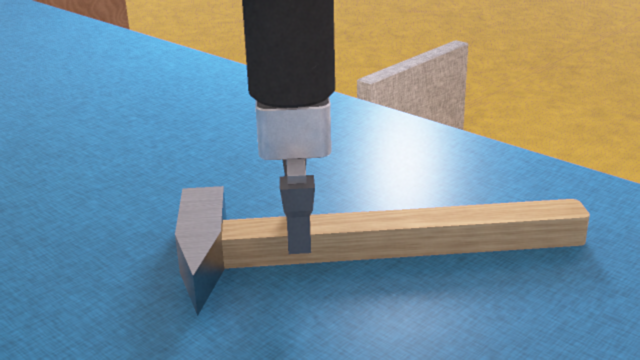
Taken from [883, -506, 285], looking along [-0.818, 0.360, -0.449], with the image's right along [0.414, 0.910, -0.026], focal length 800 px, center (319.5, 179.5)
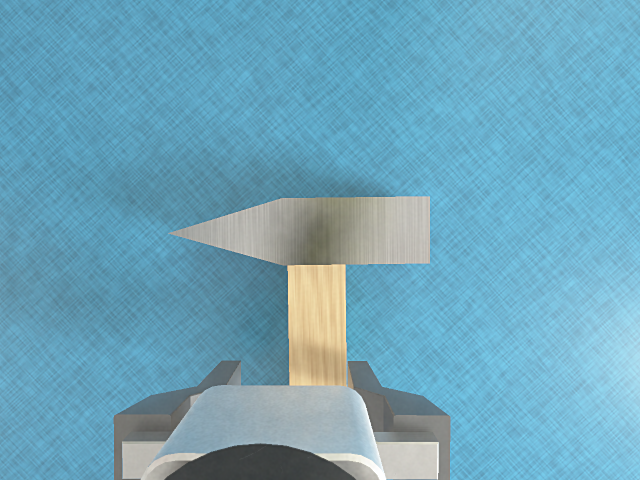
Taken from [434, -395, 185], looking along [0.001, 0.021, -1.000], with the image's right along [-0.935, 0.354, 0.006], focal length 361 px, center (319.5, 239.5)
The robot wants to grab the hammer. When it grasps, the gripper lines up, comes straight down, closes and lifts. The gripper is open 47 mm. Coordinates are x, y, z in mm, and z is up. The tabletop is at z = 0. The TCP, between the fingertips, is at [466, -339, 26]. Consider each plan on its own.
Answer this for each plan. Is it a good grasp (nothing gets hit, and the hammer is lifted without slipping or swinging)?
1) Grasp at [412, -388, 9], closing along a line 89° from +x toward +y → No.
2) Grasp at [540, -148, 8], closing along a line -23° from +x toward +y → No.
